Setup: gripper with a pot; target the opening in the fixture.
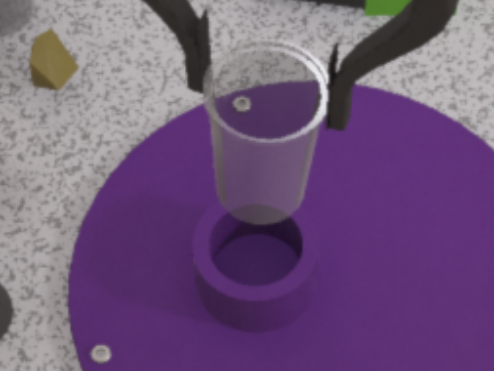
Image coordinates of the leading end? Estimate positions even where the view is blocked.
(260, 186)
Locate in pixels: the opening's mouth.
(255, 244)
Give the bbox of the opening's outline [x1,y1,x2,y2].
[208, 204, 303, 286]
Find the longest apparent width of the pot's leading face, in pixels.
88
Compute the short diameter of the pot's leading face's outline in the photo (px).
74
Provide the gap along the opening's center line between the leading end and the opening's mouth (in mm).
25.7
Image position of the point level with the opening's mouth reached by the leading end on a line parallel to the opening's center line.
(261, 229)
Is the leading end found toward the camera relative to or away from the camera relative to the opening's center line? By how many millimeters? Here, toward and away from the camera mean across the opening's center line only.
5.7 mm away
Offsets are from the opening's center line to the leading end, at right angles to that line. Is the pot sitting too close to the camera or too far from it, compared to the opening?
Too far
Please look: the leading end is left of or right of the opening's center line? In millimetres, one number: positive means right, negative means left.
2.0
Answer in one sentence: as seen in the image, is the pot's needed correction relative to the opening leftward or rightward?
Its needed correction is leftward.
